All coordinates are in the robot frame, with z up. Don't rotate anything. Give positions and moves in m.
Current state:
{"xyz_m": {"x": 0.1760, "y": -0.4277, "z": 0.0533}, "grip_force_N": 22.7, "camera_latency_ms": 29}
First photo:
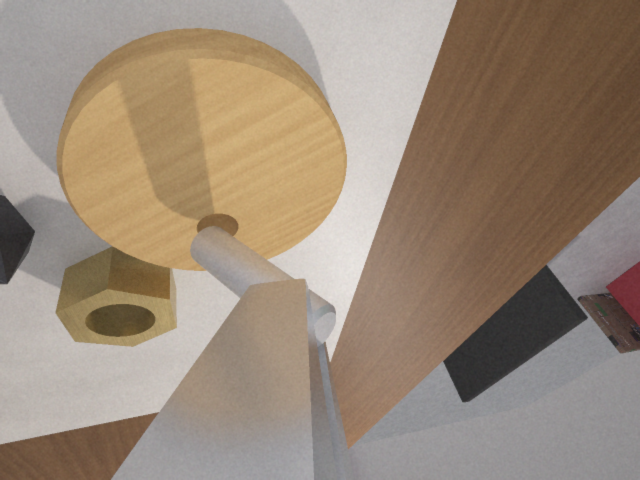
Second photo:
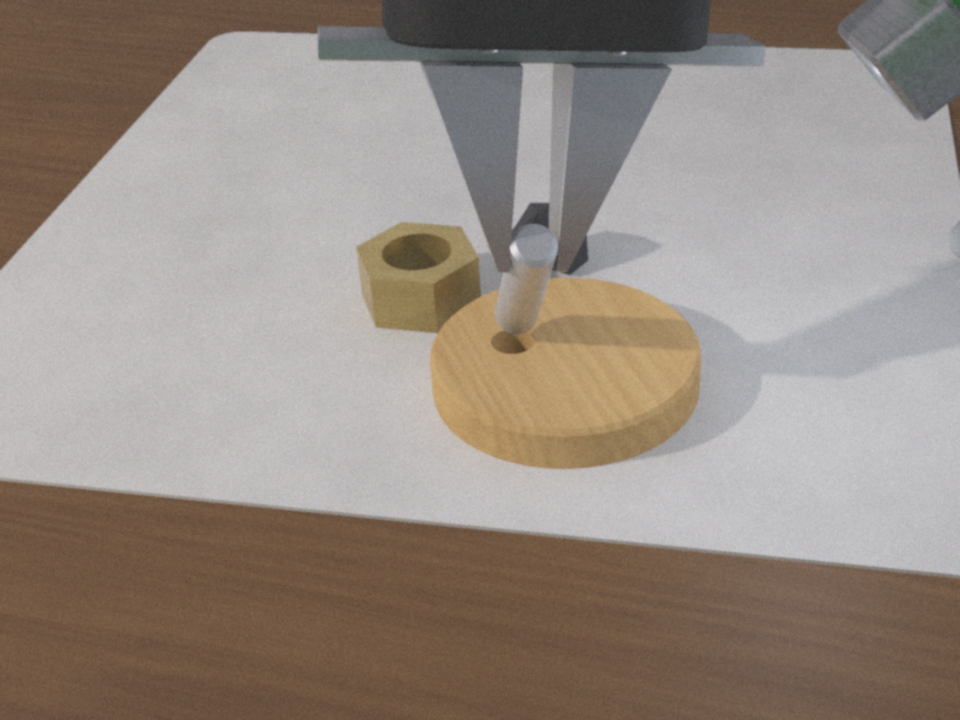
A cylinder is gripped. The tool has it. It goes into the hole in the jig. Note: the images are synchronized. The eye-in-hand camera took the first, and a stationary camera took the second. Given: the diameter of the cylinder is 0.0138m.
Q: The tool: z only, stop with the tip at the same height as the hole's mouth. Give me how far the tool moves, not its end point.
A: {"x": 0.0000, "y": 0.0000, "z": -0.0068}
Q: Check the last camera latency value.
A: 29 ms
